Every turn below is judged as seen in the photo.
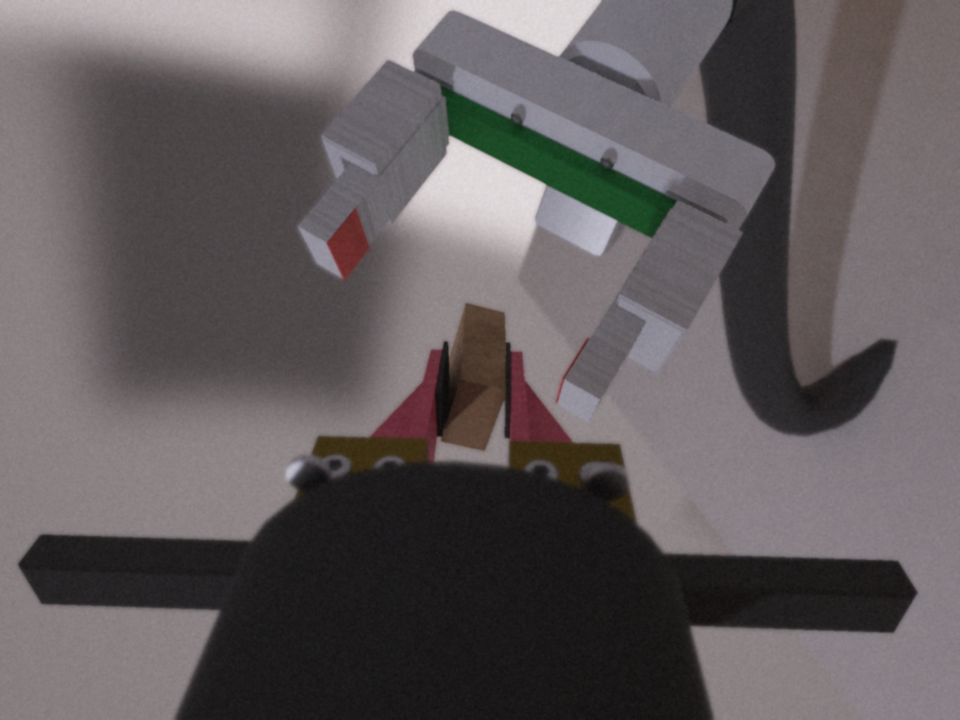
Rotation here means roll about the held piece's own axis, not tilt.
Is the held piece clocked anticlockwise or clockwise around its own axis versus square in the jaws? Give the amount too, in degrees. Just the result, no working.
15 degrees clockwise
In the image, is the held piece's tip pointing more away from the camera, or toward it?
Away
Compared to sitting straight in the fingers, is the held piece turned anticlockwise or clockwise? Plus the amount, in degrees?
15 degrees clockwise
